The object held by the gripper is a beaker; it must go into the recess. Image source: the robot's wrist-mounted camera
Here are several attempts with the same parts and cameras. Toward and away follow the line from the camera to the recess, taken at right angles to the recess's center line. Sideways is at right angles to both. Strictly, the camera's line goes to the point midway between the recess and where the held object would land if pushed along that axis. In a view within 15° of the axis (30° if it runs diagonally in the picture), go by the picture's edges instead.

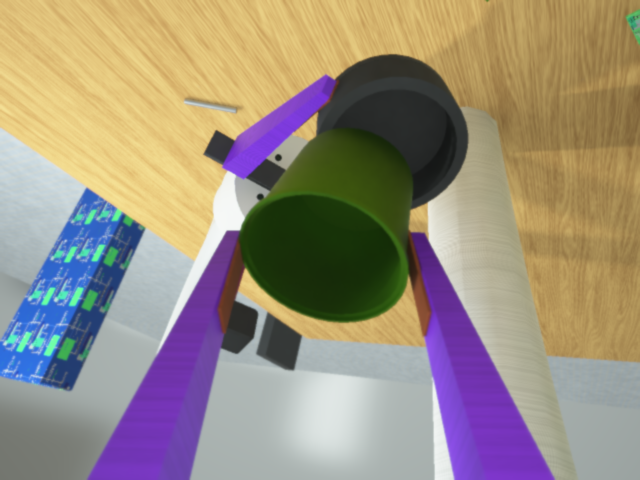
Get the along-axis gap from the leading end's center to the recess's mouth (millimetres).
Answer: 8.9 mm

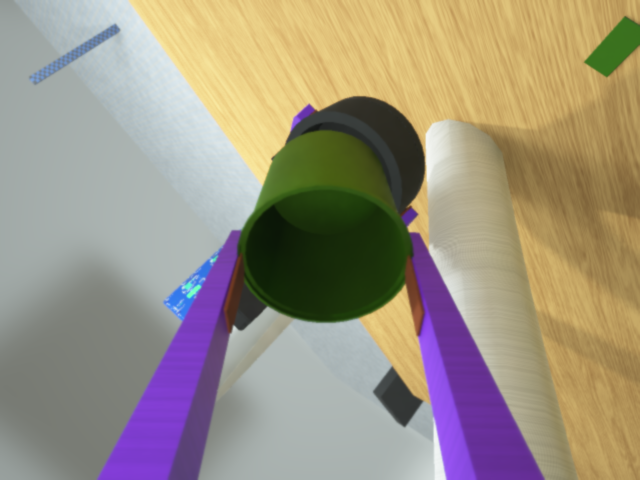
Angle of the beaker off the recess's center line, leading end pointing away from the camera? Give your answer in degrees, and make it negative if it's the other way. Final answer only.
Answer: 22
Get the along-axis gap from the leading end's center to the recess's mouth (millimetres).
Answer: 16.1 mm

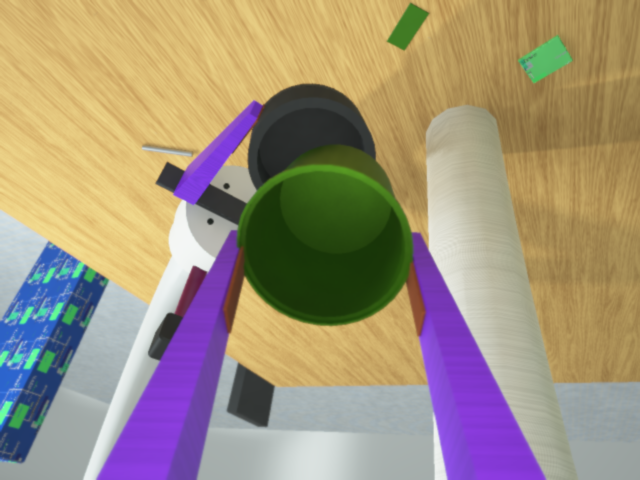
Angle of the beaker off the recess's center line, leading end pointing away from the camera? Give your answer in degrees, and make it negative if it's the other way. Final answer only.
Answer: 11
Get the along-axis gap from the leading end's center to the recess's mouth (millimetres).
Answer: 33.3 mm
